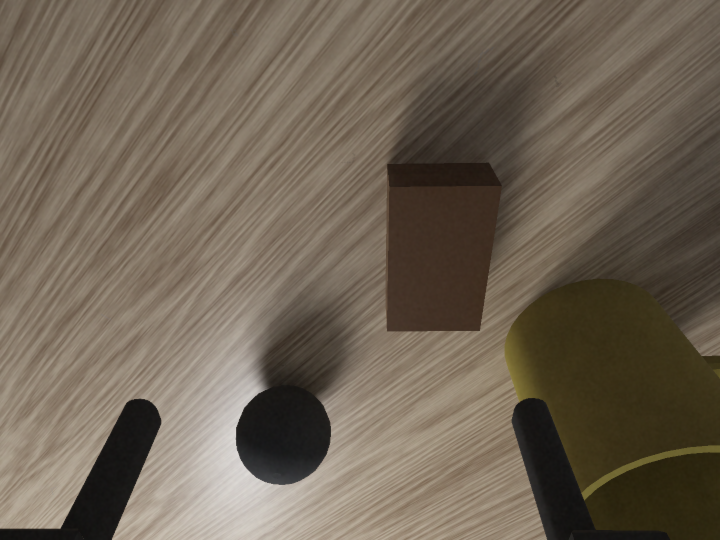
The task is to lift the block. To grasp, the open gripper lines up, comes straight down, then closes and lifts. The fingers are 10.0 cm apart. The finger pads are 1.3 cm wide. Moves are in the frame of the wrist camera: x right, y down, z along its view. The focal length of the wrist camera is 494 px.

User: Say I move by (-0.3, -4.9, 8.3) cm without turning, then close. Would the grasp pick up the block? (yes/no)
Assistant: no

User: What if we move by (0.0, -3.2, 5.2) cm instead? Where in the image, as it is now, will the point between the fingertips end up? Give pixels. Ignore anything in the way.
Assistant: (341, 291)

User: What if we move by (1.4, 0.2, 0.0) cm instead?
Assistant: (383, 420)

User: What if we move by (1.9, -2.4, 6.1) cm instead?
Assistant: (388, 309)

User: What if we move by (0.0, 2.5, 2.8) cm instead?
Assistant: (339, 461)

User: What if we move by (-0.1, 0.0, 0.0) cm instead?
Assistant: (331, 411)

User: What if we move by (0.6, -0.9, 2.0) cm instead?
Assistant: (358, 366)

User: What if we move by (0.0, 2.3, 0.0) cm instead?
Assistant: (335, 491)

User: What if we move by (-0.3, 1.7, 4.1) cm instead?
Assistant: (332, 424)
